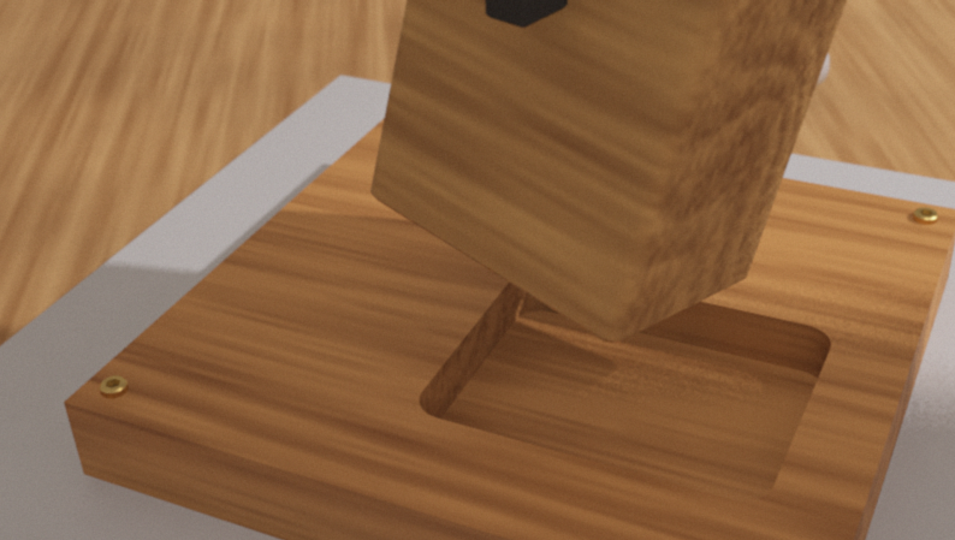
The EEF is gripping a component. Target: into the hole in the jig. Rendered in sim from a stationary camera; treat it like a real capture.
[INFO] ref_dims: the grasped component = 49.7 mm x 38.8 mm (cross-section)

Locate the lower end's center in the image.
(558, 237)

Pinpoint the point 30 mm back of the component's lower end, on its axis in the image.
(607, 60)

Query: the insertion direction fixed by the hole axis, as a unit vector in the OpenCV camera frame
[0.04, 0.83, 0.56]

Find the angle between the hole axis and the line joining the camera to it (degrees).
52°

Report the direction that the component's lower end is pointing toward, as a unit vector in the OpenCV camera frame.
[-0.21, 0.85, 0.49]

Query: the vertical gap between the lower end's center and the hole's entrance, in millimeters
16 mm

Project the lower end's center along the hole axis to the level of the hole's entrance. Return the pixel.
(559, 317)

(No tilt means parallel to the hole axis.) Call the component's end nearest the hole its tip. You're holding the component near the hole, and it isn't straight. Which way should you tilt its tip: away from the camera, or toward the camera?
away

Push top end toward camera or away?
toward

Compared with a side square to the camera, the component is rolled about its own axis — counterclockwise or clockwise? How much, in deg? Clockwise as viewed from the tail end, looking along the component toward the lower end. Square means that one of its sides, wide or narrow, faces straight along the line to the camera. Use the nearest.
clockwise, 31°

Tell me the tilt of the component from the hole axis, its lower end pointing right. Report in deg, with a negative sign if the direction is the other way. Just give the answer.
-14

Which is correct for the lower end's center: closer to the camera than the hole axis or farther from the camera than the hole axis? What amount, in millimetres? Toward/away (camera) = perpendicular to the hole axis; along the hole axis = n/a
farther, 14 mm

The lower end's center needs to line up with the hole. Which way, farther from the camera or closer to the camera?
closer

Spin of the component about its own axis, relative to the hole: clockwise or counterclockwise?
clockwise

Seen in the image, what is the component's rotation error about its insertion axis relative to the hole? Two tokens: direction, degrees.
clockwise 16
